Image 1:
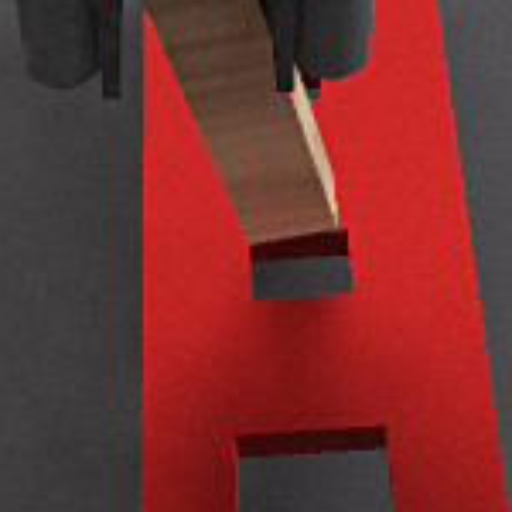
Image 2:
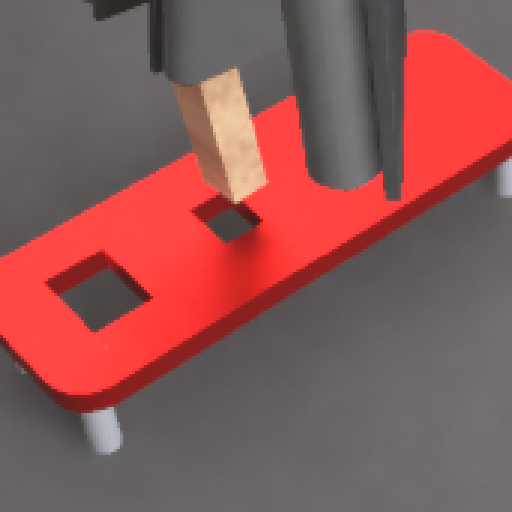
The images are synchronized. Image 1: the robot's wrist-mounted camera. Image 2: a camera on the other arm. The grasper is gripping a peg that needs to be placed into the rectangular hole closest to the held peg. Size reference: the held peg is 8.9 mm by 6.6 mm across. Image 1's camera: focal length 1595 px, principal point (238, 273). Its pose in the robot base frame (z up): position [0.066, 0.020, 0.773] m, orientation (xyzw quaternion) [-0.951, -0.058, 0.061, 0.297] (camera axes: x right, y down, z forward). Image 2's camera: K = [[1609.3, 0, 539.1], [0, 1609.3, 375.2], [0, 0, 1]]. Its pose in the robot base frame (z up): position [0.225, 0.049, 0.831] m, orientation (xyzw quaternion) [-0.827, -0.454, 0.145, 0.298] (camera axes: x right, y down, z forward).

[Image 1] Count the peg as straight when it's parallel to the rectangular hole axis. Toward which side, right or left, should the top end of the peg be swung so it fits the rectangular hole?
right

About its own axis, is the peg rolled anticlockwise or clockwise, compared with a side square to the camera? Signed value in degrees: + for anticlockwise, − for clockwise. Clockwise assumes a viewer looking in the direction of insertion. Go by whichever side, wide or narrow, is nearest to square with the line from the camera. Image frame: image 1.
-13

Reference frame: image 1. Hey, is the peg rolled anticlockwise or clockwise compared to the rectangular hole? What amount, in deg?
anticlockwise, 1°

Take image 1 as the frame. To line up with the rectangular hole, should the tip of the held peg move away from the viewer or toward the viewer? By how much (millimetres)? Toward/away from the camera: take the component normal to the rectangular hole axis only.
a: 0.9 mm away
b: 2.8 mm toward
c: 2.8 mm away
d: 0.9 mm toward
b

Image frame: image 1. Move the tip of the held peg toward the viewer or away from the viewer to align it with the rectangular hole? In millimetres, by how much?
toward, 2.8 mm

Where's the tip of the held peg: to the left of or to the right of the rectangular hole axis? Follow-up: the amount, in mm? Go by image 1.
left, 0.3 mm
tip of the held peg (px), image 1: (290, 209)
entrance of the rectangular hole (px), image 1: (299, 264)
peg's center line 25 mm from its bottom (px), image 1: (226, 41)
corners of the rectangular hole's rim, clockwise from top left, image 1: (247, 236), (347, 229), (352, 293), (250, 300)
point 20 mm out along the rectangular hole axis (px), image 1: (287, 135)
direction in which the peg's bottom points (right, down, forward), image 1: [0.25, 0.54, 0.81]
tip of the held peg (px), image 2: (235, 181)
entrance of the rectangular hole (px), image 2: (226, 215)
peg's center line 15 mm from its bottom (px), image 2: (212, 104)
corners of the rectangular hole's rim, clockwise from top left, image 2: (188, 210), (227, 187), (265, 220), (225, 244)
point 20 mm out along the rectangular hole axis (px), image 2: (210, 122)
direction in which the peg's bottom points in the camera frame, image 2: [0.10, 0.70, 0.70]
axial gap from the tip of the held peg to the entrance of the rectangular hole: 5.5 mm
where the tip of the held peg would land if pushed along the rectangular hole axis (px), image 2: (239, 205)
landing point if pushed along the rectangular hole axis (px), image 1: (293, 242)
